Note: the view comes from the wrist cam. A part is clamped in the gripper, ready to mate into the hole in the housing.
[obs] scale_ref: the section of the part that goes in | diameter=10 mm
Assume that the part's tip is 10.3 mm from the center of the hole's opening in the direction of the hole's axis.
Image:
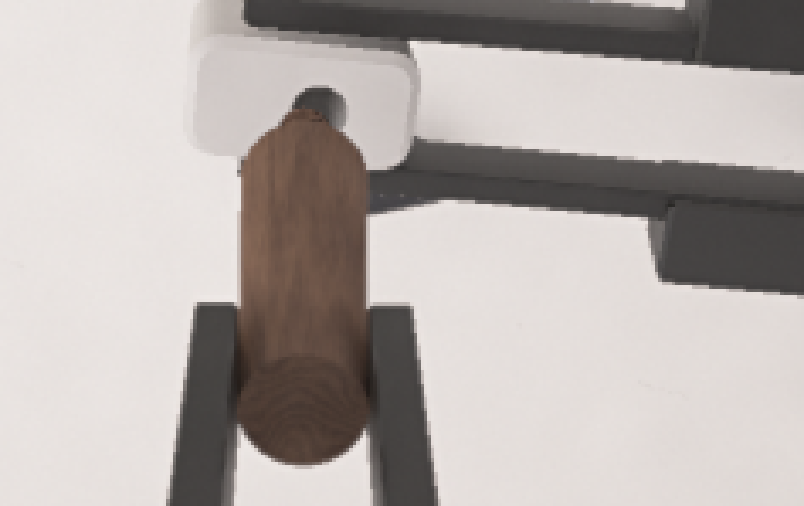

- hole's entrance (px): [319, 113]
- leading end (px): [304, 133]
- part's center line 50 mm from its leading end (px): [303, 259]
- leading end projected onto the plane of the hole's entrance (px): [302, 112]
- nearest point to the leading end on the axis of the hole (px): [322, 134]
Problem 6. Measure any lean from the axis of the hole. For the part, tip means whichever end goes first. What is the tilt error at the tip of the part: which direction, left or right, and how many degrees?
Right, 2°
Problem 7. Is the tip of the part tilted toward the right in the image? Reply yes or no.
yes
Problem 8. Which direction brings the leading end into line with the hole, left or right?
right
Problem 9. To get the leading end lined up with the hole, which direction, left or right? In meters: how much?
right, 0.0030 m
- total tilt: 2°
